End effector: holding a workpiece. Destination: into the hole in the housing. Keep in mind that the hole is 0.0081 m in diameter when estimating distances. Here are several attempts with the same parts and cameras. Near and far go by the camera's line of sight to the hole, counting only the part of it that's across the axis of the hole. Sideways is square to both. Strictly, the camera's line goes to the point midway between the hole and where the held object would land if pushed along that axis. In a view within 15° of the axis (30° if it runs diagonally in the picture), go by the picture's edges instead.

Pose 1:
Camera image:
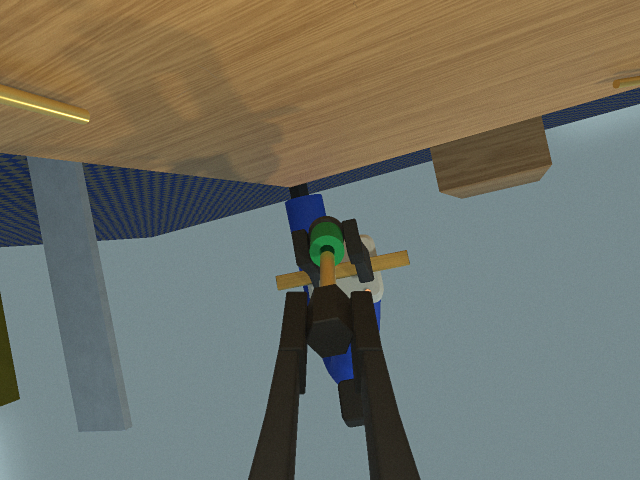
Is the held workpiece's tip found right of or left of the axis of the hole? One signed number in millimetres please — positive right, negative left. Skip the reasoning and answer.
0
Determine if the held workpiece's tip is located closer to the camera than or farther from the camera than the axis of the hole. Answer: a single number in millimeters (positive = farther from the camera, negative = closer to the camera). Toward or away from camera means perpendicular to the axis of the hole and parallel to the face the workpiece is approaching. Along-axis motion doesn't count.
0
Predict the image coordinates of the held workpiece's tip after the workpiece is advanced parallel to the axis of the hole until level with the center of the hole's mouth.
(327, 251)
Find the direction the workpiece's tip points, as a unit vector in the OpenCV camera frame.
[0.00, -0.35, 0.94]

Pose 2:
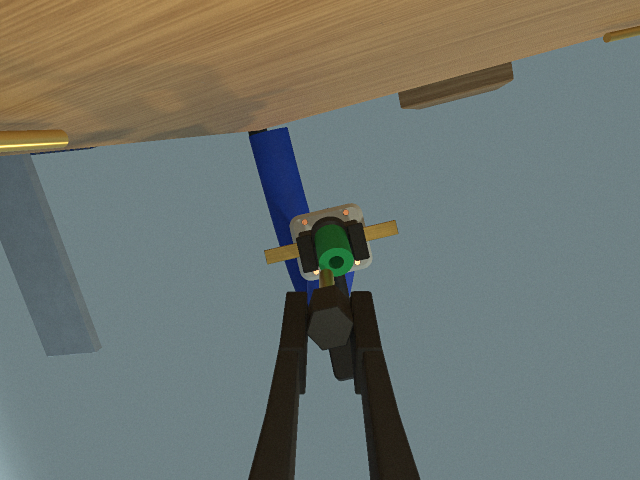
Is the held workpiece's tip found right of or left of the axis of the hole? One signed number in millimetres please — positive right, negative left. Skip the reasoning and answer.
-6
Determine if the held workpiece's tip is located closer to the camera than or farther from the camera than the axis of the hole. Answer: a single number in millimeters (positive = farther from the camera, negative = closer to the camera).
+3
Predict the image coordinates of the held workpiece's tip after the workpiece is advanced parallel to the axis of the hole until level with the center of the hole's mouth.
(325, 270)
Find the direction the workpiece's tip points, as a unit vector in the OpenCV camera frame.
[0.00, -0.17, 0.99]

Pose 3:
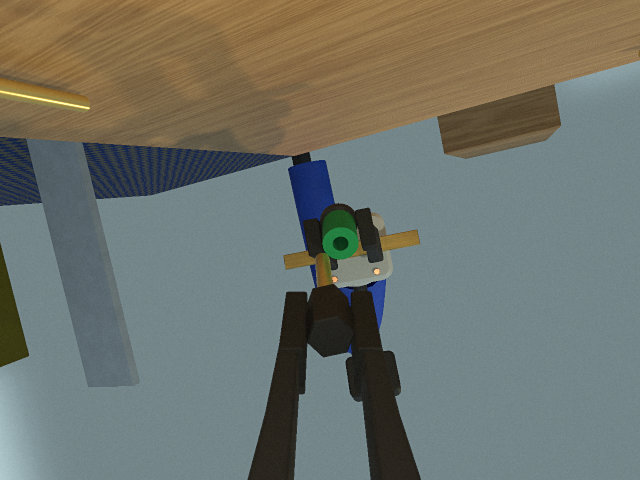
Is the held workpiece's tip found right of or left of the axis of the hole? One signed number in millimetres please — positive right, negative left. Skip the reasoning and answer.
-10
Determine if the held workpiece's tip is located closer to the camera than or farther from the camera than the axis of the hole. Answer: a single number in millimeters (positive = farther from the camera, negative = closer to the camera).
+6
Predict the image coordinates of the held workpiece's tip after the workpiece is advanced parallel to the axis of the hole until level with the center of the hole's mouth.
(322, 255)
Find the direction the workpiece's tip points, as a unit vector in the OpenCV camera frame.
[-0.04, -0.33, 0.94]

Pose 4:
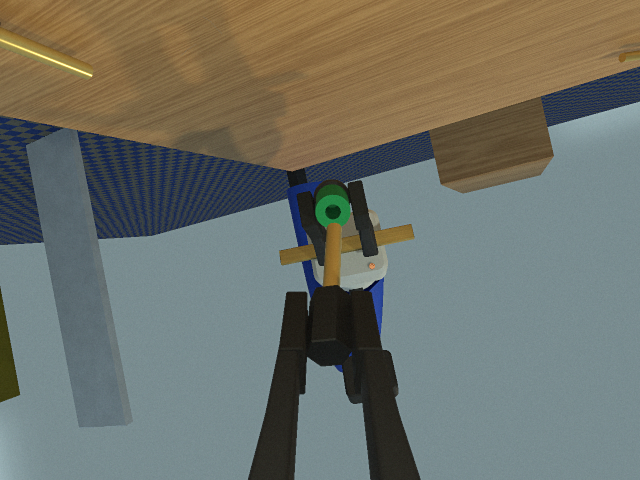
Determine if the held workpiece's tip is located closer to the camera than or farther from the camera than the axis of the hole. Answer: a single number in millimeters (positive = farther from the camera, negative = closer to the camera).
+4
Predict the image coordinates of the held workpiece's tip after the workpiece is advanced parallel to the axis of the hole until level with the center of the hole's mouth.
(333, 218)
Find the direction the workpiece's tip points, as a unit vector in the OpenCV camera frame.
[0.06, -0.62, 0.78]

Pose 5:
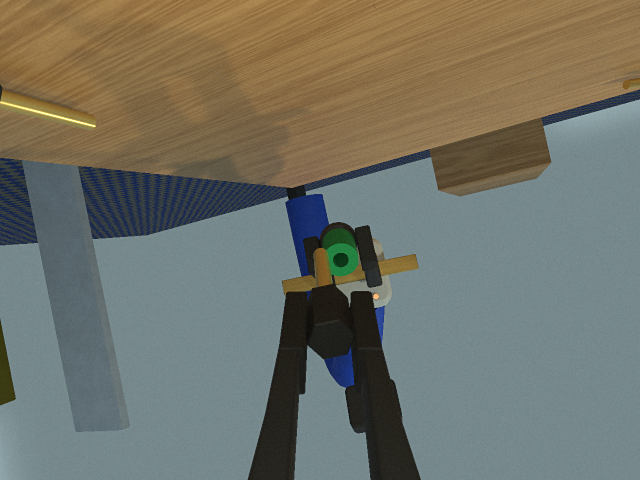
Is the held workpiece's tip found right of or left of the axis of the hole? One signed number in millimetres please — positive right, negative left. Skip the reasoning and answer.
-10
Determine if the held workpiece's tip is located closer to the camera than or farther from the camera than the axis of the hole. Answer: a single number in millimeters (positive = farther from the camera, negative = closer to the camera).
-4
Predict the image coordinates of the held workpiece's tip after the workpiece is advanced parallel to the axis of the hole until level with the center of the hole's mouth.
(320, 253)
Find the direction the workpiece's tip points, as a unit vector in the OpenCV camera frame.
[-0.05, -0.38, 0.92]

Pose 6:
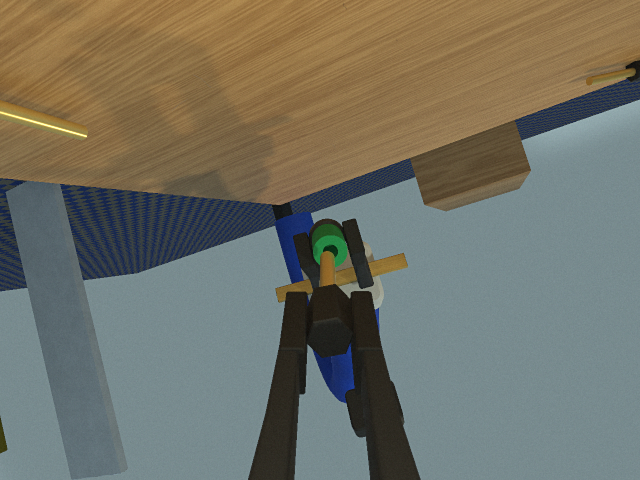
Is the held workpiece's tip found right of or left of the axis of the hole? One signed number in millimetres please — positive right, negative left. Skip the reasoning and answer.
-2
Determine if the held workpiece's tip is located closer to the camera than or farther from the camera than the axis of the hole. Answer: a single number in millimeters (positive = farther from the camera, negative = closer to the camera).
0
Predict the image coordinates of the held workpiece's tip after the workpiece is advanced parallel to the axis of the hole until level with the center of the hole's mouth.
(326, 251)
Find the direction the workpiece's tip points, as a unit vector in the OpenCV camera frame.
[0.00, -0.35, 0.94]

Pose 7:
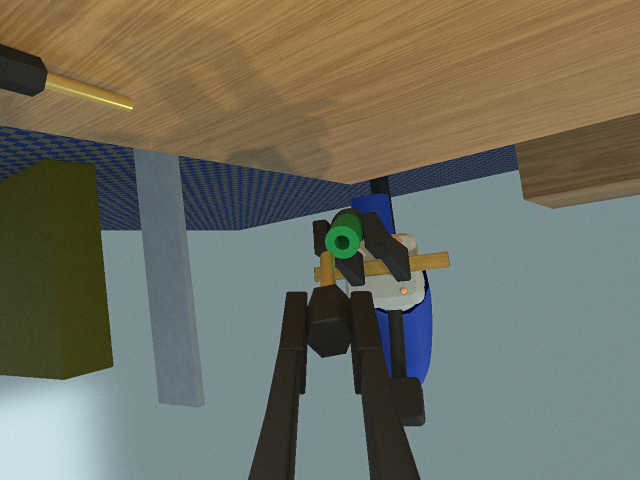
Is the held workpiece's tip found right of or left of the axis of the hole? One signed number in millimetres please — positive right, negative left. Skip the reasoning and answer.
-3
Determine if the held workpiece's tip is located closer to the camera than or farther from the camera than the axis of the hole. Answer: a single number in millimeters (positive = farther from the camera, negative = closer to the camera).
+6
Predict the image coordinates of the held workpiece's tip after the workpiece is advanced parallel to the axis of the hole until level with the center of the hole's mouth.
(331, 249)
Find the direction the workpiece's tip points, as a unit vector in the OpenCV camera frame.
[0.00, -0.35, 0.94]
